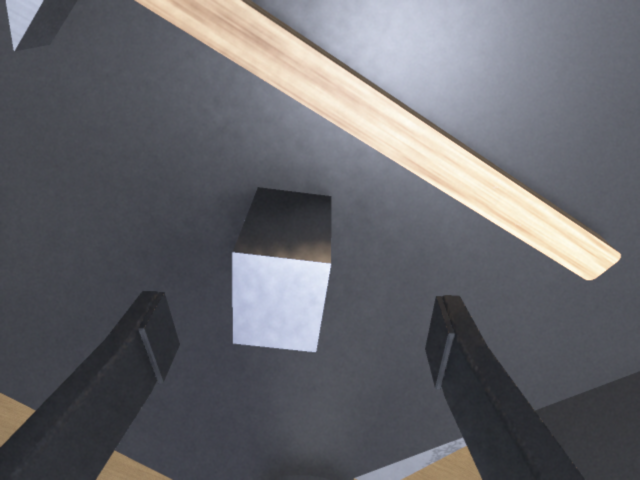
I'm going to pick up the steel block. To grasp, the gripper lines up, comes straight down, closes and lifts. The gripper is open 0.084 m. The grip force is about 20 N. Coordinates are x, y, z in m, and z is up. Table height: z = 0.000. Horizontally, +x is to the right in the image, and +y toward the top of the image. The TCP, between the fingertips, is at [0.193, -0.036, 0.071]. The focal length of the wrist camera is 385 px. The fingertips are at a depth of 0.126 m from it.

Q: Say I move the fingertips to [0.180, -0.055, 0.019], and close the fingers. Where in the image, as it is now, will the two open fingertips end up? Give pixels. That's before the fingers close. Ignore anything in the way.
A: [193, 268] and [373, 270]

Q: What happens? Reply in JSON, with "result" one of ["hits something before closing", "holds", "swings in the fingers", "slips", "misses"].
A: {"result": "holds"}

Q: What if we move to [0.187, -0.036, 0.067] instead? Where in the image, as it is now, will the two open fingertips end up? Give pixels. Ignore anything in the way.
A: [162, 308] and [410, 312]

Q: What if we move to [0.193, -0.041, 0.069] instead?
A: [179, 325] and [425, 329]

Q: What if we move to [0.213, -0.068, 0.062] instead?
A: [248, 362] and [463, 366]

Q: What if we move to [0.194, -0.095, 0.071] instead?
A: [204, 423] and [409, 428]
